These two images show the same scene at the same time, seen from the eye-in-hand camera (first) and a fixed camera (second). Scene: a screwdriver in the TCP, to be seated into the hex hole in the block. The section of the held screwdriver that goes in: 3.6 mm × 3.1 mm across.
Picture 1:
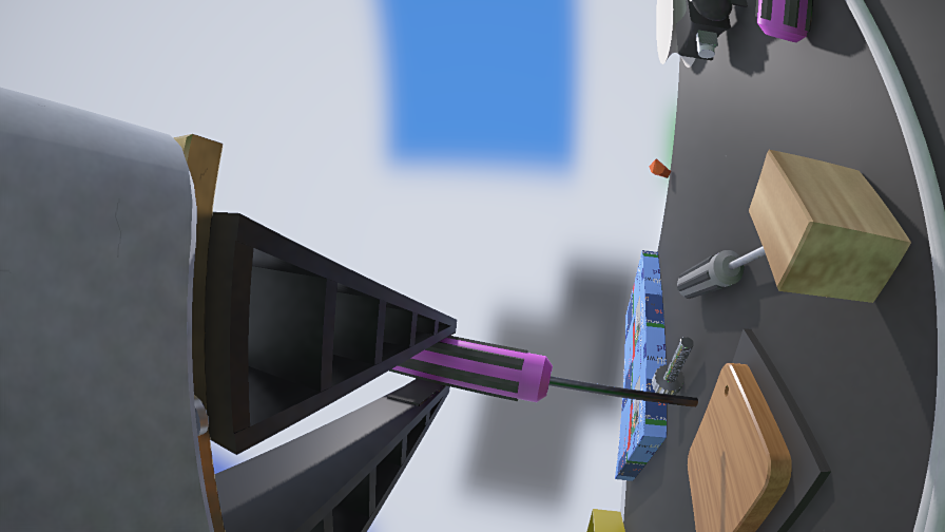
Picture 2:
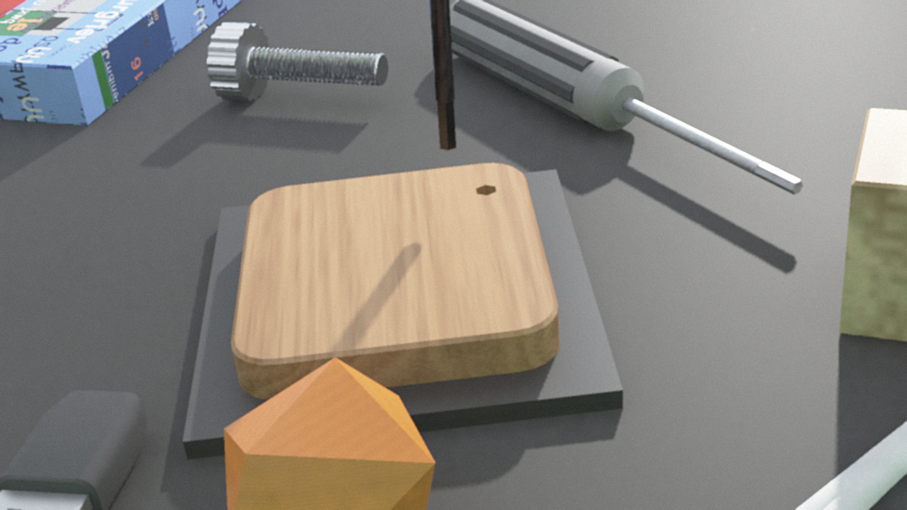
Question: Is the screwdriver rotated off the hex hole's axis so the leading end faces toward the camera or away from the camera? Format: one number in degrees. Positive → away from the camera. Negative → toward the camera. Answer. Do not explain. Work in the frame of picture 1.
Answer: 1
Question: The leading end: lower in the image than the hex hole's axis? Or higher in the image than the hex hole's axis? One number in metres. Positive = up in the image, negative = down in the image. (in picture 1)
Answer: -0.005
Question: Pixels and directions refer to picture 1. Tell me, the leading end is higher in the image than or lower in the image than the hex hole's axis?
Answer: Lower
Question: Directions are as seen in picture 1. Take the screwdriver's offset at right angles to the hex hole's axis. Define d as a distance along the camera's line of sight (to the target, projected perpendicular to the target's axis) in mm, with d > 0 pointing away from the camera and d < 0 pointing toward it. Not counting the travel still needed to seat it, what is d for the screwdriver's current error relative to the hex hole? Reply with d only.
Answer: 4
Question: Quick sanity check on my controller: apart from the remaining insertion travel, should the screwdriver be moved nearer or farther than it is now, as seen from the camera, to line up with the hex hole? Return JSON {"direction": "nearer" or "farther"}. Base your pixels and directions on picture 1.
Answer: {"direction": "nearer"}
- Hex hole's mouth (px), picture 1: (726, 390)
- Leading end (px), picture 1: (696, 402)
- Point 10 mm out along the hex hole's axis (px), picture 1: (702, 389)
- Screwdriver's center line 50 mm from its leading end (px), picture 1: (566, 383)
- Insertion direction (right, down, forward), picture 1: [0.96, 0.11, -0.27]
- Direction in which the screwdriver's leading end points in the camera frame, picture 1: [0.96, 0.15, -0.25]
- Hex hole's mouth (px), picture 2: (486, 190)
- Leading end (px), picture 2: (448, 147)
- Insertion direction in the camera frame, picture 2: [0.09, 0.84, 0.53]
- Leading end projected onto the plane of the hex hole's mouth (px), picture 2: (453, 193)
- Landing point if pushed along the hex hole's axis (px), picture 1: (720, 404)
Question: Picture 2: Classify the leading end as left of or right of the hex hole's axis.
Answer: Left
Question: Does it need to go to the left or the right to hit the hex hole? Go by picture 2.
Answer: right
